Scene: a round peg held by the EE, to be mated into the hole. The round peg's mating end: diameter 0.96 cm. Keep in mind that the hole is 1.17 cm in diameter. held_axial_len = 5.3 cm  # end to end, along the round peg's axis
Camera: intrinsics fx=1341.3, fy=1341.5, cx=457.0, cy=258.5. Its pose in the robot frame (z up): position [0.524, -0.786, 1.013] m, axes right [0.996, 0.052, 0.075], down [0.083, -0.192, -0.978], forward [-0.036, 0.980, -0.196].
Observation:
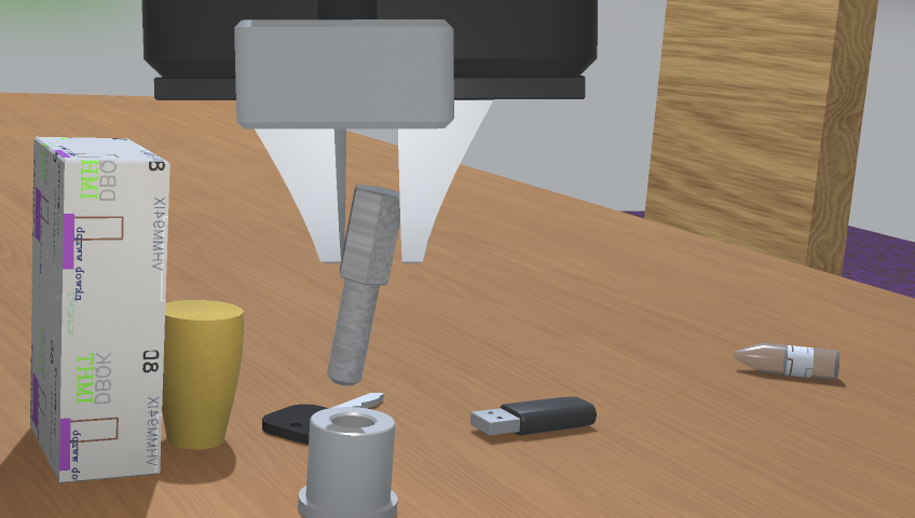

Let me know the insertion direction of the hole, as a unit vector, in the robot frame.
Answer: [0.00, 0.00, -1.00]
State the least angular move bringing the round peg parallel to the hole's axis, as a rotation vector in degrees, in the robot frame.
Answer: [0, -7, 0]
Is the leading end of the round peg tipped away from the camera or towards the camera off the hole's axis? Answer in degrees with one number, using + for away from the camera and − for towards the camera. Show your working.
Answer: If it were straight, the round peg would be seen about 73° from end-on
It's seen about 73° from end-on
Its top leans 73 - 73 = 0°
Final answer: 0
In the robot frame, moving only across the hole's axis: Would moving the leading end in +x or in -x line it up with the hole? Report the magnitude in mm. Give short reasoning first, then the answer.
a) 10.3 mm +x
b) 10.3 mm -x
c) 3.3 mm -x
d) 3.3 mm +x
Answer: Move right ≈ 3.3 mm, along [0.99, 0.11, 0.00]
Move away from the camera ≈ 0.0 mm, along [-0.11, 0.99, 0.00]
x: 3.3 × 0.99 + 0.0 × -0.11 = 3.3 mm
Final answer: d
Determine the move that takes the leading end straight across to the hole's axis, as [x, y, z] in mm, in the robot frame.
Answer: [3.3, 0.3, 0.0]
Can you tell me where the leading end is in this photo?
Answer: (343, 381)
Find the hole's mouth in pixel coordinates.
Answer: (353, 419)
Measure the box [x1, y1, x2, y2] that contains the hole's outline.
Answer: [331, 413, 374, 426]
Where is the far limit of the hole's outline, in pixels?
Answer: (353, 413)
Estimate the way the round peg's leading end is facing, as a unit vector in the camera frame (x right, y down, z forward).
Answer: [-0.20, 0.96, 0.20]
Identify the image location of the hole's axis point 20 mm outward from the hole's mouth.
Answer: (357, 348)
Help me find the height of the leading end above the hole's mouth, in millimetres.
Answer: 10.7 mm
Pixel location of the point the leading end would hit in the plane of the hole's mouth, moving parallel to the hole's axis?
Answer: (341, 419)
